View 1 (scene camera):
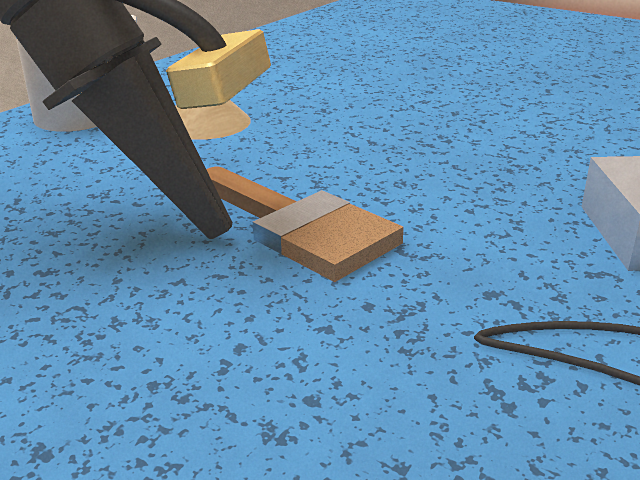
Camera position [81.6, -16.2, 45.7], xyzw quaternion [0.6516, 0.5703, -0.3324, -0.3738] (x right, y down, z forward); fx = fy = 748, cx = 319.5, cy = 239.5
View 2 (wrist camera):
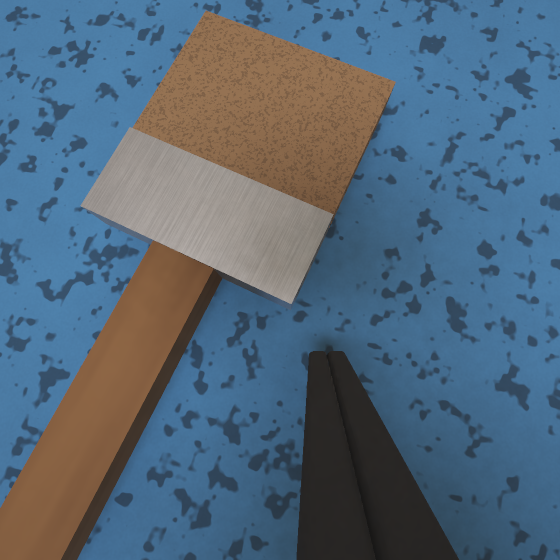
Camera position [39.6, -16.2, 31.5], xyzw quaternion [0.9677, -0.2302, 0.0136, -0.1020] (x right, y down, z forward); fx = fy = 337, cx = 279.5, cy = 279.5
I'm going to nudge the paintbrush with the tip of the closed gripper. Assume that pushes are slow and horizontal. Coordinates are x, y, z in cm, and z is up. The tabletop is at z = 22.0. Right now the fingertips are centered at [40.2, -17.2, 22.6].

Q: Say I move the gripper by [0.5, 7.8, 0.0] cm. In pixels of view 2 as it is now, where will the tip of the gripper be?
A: [216, 127]

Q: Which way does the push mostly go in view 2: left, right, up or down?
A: up

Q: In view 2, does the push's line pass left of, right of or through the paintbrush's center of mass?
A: Right of it

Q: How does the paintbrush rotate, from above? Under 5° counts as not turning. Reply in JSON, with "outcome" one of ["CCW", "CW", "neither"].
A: {"outcome": "CCW"}
